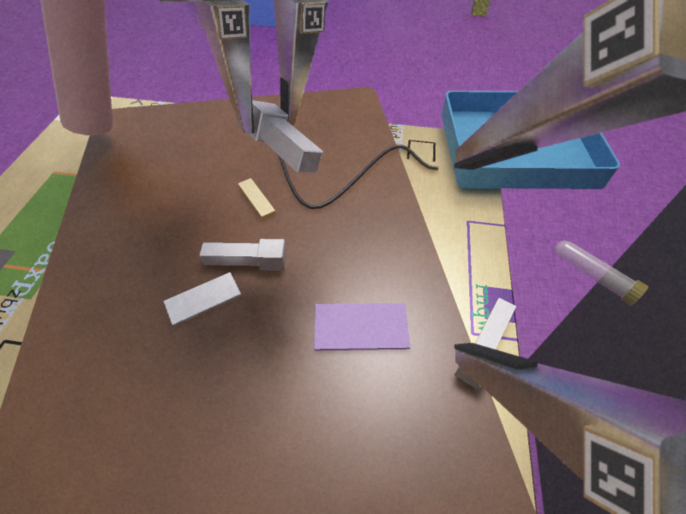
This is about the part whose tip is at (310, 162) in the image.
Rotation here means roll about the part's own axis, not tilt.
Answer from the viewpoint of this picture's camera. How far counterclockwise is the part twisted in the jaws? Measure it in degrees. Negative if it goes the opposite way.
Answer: -16
